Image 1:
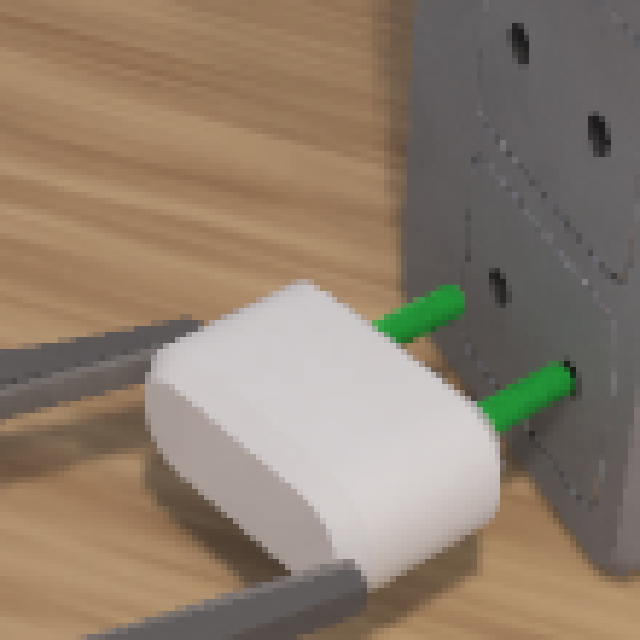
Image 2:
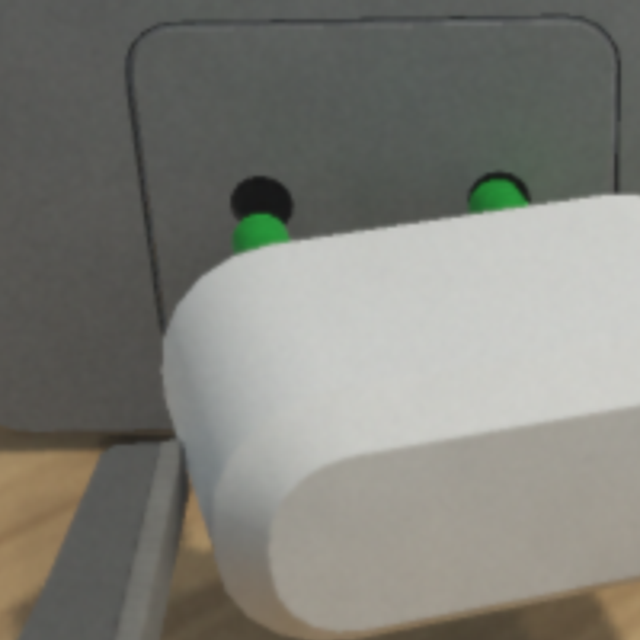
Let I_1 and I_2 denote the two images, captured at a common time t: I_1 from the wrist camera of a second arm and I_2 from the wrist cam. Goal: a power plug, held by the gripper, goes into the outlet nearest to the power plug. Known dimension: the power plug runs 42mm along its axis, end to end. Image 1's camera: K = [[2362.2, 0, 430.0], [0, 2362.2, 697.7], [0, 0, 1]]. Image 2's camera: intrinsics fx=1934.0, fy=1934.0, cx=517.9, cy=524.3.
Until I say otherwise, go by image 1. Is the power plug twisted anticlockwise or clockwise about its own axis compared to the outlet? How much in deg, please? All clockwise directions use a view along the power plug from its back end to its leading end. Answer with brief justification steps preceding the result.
Across its leading end, its midline runs from (446, 290) to (575, 386)
Matched to the outlet, that would run from (446, 290) to (575, 386)
So it's rolled about 0°
=> 0°

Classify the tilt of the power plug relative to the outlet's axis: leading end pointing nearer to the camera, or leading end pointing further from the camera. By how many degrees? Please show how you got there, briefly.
If it were straight, the power plug would be seen about 67° from end-on
It's seen about 55° from end-on
Its back end leans 67 - 55 = 12° nearer to the camera, so its leading end points further from the camera
=> 12° further

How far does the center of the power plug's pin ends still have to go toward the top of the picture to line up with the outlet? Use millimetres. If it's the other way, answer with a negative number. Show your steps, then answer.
Leading end at (509, 337), outlet at (533, 332)
Gap along the axis ≈ 3.3 mm
Pushed straight in, it lands at (533, 330)
Its miss has a component of 1.5 px toward the top of the picture
Scale that way ≈ 8.24 px/mm
Offset = 1.5 / 8.24 = 0.2 mm
=> -0.2
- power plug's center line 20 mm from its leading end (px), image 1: (386, 403)
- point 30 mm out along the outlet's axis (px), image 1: (309, 393)
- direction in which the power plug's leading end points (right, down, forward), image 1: [0.74, -0.46, 0.48]
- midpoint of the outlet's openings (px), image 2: (380, 202)
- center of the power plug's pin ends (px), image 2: (377, 219)
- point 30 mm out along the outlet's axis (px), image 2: (363, 402)
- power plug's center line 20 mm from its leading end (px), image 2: (445, 339)
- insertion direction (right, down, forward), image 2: [-0.02, -0.58, 0.81]
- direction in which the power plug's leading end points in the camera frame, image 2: [-0.30, -0.55, 0.78]
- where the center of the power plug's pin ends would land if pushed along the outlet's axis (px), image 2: (378, 201)
